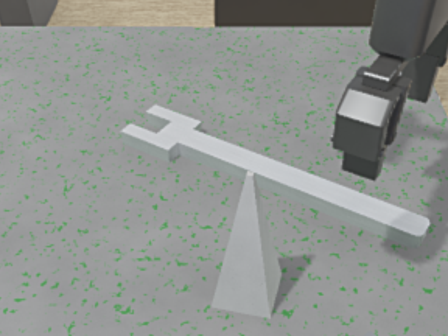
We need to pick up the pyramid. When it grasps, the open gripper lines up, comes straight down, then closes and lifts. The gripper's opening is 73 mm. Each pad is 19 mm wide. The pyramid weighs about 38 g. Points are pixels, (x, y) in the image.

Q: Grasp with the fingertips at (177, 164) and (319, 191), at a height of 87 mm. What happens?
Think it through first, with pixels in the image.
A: Way in: clear.
The fingers overlap it by 2 mm from their tips.
Width at the pads: 3 mm
Once gripped, the pads press on it about 10° from head-on.
Weight: about 38 g
Center of mass: (248, 263), 0 mm horizontally from the middle of where it's gripped
The pads can hold that.
Answer: It's held firmly, and lifts cleanly.
